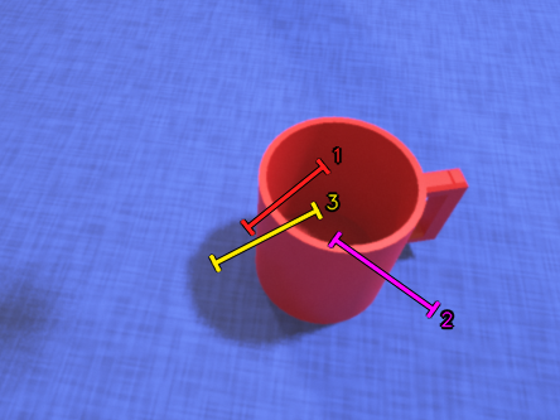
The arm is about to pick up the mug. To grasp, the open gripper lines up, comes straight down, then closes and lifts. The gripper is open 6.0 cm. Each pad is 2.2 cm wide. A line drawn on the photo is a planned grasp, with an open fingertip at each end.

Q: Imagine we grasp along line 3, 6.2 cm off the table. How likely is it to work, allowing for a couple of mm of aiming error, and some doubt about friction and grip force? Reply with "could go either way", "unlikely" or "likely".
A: likely
